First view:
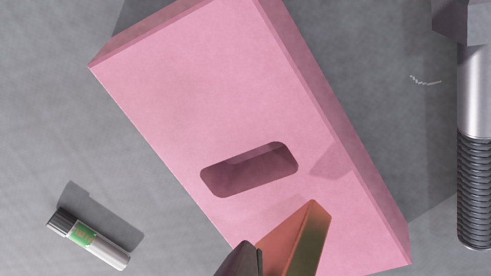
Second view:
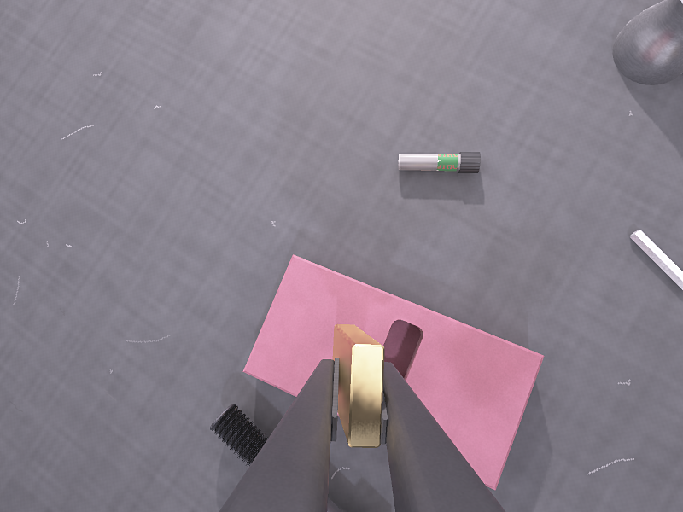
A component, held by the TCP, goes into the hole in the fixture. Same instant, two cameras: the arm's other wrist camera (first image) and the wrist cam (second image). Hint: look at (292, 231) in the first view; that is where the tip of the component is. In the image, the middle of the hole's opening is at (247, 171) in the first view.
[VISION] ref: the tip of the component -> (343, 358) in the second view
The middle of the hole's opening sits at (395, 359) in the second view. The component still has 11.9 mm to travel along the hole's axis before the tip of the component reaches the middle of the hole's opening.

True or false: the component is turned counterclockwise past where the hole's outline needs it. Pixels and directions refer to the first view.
True

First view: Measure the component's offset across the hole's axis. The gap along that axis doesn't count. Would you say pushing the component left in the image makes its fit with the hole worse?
No

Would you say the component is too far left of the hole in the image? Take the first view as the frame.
No

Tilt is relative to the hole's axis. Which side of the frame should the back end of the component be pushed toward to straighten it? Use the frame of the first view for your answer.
Right

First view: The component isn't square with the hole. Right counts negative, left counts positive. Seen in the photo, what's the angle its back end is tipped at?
9°

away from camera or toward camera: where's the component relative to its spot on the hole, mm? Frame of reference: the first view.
away from camera, 11.4 mm

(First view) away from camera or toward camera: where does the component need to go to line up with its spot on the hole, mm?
toward camera, 11.4 mm

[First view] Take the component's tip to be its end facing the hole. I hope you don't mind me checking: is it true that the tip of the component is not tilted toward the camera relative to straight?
Yes

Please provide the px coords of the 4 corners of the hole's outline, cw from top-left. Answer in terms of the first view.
(195, 171), (281, 137), (302, 170), (217, 200)

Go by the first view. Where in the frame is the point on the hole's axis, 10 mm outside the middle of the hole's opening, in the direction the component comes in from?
(242, 190)

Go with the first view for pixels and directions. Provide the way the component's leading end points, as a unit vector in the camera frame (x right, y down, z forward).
[0.29, -0.37, 0.88]

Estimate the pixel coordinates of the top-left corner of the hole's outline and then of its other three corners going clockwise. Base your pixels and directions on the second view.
(394, 316), (425, 329), (397, 403), (365, 389)

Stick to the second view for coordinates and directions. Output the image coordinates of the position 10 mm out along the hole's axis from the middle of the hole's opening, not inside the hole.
(395, 361)

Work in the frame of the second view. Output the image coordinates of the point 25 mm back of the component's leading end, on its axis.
(351, 371)

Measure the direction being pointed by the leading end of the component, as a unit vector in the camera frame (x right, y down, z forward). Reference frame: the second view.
[-0.10, 0.05, 0.99]

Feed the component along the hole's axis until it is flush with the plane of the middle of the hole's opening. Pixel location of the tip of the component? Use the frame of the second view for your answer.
(346, 356)

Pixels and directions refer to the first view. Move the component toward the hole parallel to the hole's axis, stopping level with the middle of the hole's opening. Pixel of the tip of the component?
(295, 206)
